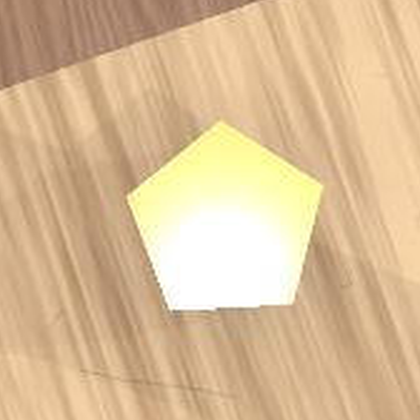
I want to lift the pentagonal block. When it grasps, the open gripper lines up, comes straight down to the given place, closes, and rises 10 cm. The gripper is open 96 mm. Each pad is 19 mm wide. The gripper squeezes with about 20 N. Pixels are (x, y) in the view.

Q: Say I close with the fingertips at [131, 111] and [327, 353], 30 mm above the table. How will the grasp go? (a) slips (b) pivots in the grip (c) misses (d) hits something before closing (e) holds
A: e
